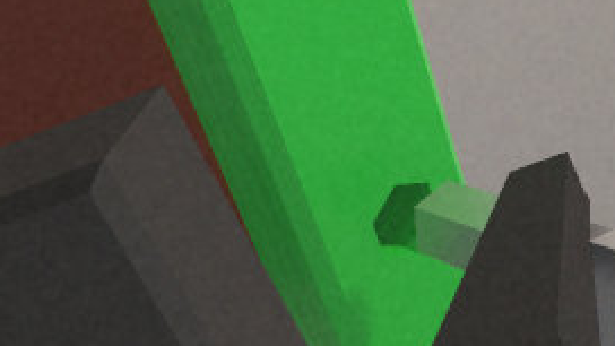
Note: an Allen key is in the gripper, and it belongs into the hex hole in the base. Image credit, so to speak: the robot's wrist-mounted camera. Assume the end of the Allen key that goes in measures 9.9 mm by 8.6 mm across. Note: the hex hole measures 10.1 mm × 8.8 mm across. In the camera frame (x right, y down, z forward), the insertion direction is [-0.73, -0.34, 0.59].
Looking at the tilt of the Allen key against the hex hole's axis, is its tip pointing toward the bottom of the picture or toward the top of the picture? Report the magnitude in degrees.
2 degrees down
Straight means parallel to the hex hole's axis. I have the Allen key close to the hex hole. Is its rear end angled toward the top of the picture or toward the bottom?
Top
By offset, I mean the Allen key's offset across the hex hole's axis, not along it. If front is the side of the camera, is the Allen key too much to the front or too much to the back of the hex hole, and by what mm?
Too much to the front, 1.1 mm.
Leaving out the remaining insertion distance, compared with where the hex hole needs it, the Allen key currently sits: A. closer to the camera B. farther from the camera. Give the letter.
A
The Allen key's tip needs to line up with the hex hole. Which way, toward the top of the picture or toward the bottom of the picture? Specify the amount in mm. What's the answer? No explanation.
1.7 mm down
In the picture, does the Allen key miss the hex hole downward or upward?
It misses upward in the picture.
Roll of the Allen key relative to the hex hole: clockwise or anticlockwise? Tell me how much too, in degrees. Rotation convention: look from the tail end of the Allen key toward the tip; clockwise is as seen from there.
23 degrees clockwise
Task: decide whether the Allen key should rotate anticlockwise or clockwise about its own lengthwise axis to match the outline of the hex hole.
anticlockwise
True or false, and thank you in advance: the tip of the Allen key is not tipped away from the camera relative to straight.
False
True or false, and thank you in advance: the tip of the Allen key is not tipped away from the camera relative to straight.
False
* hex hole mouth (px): [406, 220]
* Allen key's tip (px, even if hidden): [448, 222]
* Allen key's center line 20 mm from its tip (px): [539, 254]
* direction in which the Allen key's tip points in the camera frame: [-0.54, -0.20, 0.82]
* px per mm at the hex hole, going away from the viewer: 6.2
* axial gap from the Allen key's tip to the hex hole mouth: 7.2 mm
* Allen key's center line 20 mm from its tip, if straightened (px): [578, 281]
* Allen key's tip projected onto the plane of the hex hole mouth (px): [406, 203]
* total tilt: 19 degrees
